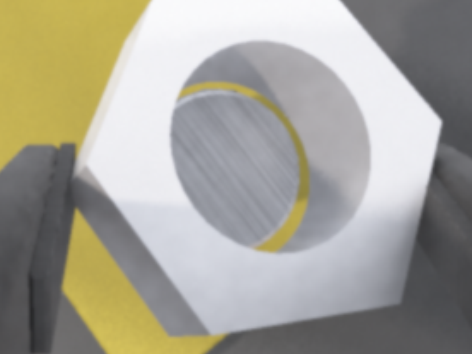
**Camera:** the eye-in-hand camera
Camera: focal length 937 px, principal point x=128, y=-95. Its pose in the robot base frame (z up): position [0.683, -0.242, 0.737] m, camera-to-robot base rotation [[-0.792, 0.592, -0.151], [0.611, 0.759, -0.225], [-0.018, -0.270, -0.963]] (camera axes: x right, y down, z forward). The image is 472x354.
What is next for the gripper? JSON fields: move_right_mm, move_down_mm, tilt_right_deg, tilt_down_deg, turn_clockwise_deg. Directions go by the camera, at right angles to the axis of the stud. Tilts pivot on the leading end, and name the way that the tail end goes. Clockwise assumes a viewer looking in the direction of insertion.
{"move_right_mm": 0.0, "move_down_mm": 0.0, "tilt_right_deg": -12, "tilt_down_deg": 9, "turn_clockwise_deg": 0}

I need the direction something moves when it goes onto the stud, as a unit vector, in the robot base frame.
[0.00, 0.00, -1.00]

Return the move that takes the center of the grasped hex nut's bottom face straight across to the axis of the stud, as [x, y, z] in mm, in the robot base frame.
[0.0, 0.0, 0.0]

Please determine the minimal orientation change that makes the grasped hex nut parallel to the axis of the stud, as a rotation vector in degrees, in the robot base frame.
[0, 15, 0]

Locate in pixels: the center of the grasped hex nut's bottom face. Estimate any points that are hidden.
x=223, y=170

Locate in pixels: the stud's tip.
x=220, y=170

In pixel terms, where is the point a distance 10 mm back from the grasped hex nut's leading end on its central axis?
x=250, y=154

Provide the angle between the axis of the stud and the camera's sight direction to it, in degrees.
4.3

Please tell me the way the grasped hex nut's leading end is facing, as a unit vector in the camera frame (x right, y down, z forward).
[-0.19, 0.42, 0.89]

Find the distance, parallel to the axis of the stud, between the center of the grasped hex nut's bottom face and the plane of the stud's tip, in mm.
Unclear when looking along the axis: probably 3 to 16 mm. A side view would settle it.

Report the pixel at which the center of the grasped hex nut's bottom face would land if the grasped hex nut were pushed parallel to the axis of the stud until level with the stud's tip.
x=219, y=170
